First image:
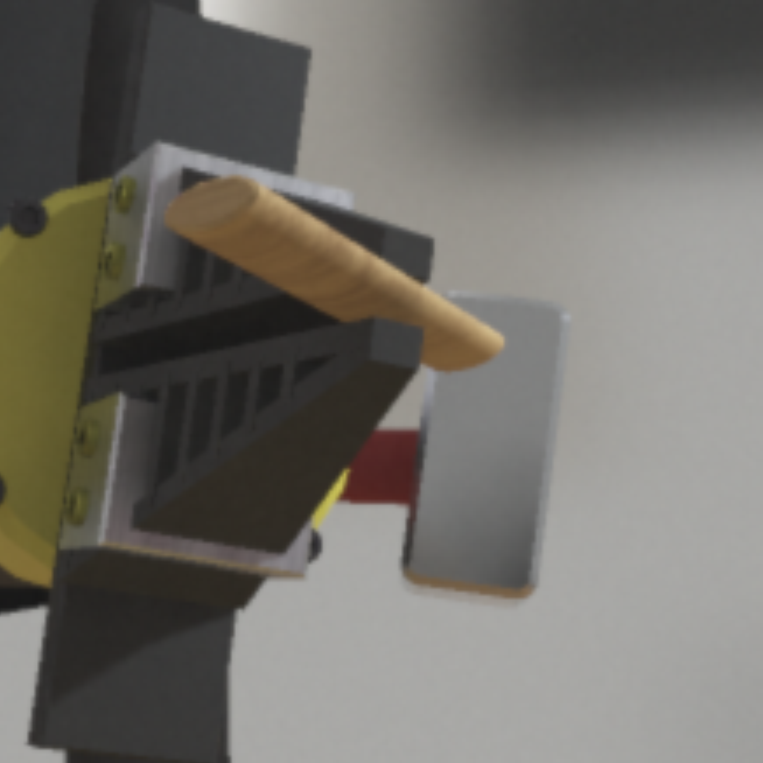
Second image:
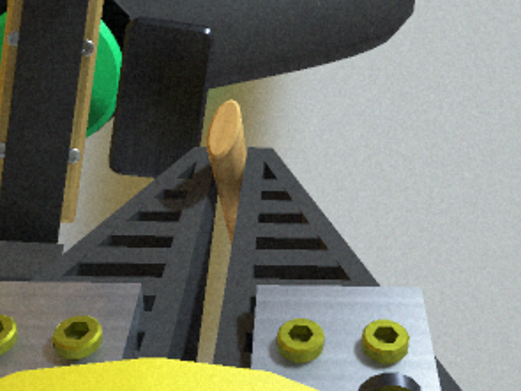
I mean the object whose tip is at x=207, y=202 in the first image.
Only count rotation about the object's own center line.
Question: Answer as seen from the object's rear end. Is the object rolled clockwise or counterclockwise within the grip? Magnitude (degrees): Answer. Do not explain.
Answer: Clockwise, 13°

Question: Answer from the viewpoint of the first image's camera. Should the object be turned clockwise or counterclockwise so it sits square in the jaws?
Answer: Clockwise

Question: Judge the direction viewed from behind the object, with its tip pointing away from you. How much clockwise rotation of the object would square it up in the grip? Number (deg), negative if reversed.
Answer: -13
